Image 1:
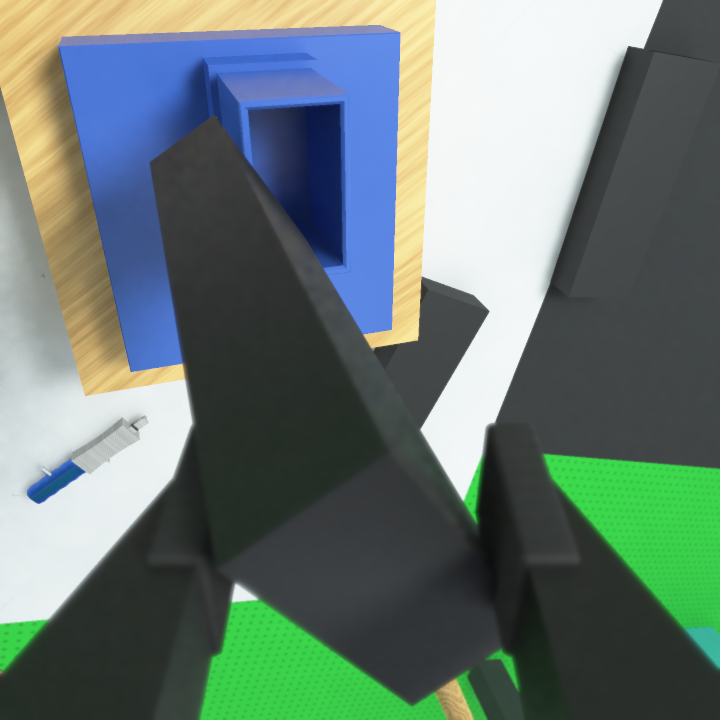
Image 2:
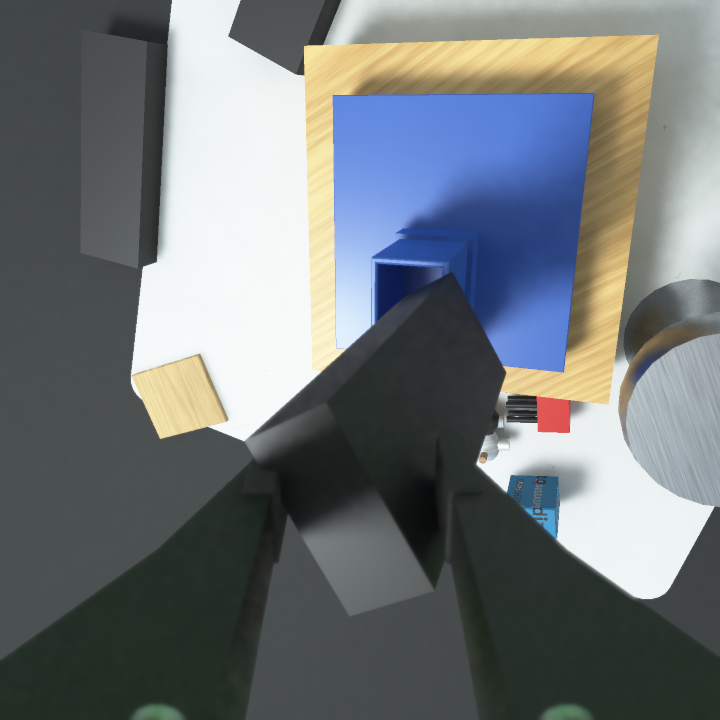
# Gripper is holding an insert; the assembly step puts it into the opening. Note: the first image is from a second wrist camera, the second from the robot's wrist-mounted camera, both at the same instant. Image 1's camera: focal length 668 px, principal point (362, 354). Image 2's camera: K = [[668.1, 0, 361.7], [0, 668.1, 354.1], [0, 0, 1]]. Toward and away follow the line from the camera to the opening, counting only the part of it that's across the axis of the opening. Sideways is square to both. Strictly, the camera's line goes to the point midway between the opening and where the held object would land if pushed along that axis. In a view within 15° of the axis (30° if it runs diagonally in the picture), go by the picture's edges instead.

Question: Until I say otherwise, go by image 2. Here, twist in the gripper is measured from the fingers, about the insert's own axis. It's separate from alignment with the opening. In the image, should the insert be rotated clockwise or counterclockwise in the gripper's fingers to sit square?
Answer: clockwise
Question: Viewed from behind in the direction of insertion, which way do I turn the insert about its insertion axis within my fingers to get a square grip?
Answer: Clockwise
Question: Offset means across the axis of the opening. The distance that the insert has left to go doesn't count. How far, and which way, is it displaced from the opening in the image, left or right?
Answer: 17 mm right
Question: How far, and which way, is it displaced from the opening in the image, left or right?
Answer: 17 mm right
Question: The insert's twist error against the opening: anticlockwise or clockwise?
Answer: The twist error is anticlockwise.
